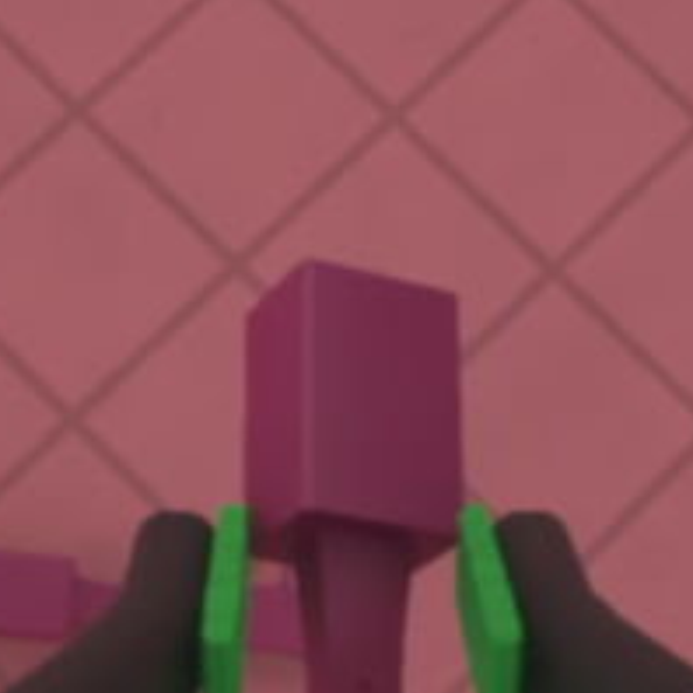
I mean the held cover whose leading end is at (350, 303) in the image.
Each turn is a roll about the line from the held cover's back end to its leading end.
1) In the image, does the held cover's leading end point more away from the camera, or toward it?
away
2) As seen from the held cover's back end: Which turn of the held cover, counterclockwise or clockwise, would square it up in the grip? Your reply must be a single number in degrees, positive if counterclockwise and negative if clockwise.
27
